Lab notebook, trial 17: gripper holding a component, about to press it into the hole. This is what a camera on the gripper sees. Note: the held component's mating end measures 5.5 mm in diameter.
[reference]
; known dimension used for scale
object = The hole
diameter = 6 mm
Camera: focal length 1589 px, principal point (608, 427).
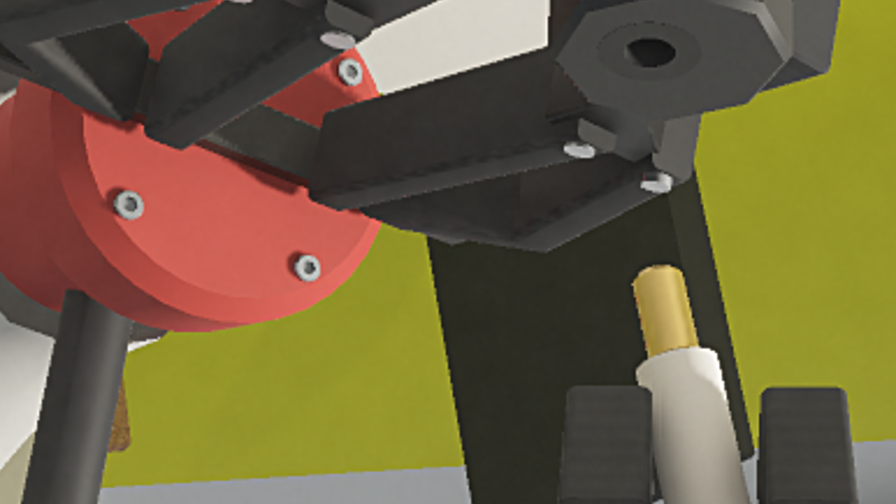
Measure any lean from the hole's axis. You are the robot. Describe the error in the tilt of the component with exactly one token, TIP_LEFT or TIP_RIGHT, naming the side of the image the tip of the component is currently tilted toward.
TIP_LEFT
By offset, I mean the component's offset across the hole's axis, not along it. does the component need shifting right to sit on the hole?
no
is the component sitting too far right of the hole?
yes
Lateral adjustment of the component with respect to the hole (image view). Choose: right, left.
Left
